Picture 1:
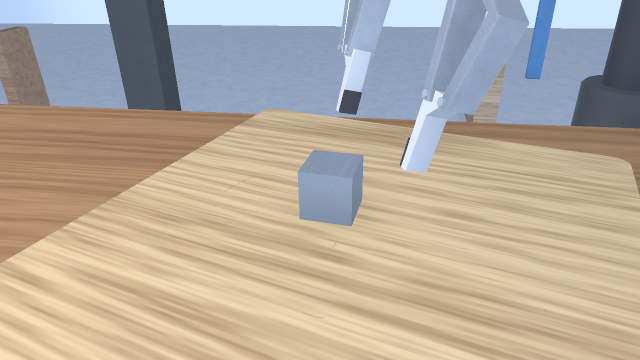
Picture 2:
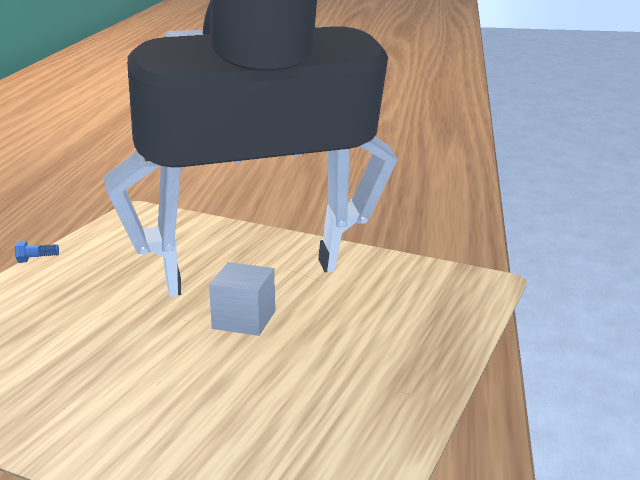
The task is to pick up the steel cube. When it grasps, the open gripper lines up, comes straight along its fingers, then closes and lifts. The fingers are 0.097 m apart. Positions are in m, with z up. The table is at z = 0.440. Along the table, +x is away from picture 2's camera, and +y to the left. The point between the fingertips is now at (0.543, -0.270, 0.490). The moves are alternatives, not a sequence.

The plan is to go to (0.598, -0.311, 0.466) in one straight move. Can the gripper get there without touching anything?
No.

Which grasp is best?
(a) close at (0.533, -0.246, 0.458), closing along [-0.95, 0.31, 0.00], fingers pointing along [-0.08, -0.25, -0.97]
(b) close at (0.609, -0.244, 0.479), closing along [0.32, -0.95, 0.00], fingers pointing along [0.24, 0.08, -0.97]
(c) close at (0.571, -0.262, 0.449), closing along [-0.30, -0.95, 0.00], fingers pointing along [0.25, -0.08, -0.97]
(c)

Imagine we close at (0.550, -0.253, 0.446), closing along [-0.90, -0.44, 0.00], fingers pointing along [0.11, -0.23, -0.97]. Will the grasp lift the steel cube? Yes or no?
No
